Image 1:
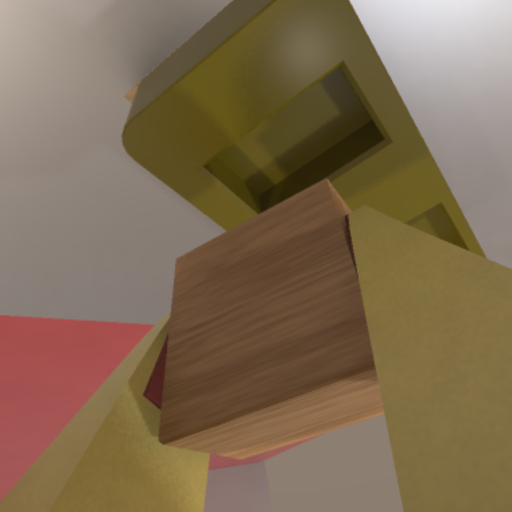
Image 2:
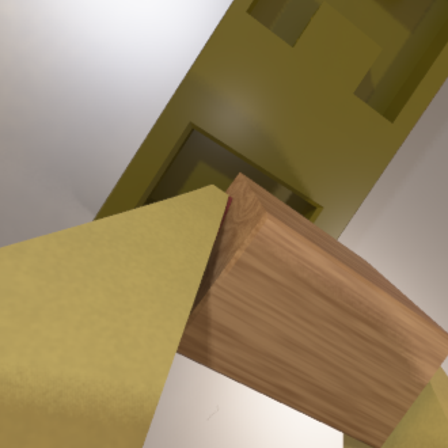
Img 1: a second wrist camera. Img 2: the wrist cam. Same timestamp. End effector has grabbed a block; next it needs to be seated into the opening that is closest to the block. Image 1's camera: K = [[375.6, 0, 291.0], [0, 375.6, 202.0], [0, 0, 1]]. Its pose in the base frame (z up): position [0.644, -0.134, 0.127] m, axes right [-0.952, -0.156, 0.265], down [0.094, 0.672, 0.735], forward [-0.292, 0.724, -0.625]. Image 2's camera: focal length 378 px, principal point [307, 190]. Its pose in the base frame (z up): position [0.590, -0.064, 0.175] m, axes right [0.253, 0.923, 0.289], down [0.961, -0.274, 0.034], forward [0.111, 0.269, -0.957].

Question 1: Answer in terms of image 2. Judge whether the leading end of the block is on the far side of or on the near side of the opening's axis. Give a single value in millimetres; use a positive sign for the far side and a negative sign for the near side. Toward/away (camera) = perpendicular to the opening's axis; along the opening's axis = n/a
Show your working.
Image 2: leading end at [279, 256], opening at [233, 208]
Image 1: leading end at [273, 244], opening at [296, 155]
Let g be the gap along the axis, d the offset away from image 2's camera, and s the offset to the right in image 2
s ≈ 11.5 mm
In image 2 it looks 14.5 mm out along the axis: 0.23 g + 0.96 d - 0.17 s = 14.5
In image 1 it looks 22.0 mm out along the axis: 0.57 g - 0.37 d + 0.73 s = 22.0
Solving: g = 30.3 mm, d = 9.9 mm
So: 9.9

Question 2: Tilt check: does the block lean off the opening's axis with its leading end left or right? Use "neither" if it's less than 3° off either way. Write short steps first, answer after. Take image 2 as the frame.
Leading end at [279, 256]
30 mm back along its center line: [306, 304]
If it were straight, that would be at [296, 305]
The difference has a component of 9.8 px right
At about 4.59 px/mm, that's 9.8 / 4.59 = 2.1 mm
Its rear end leans asin(2.1 / 30) = 4° that way, so its leading end points left
So: left

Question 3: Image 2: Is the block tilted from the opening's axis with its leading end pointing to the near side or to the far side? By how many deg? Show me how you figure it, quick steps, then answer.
If it were straight, the block would be seen about 22° from end-on
It's seen about 23° from end-on
Its rear end leans 23 - 22 = 1° to the far side, so its leading end points to the near side
So: 1° to the near side

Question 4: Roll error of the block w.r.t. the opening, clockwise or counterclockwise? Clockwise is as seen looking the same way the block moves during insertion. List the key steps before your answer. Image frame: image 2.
Across its leading end, its midline runs from [254, 291] to [305, 221]
Matched to the opening, that would run from [256, 292] to [303, 219]
So it's rolled about 3° clockwise
So: clockwise
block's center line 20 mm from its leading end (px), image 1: [282, 306]
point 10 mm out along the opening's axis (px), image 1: [302, 172]
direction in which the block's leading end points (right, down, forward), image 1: [-0.14, -0.70, 0.70]
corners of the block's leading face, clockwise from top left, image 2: [240, 175], [362, 260], [314, 326], [185, 250]
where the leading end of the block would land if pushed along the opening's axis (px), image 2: [270, 227]
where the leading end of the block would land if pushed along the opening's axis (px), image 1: [262, 181]
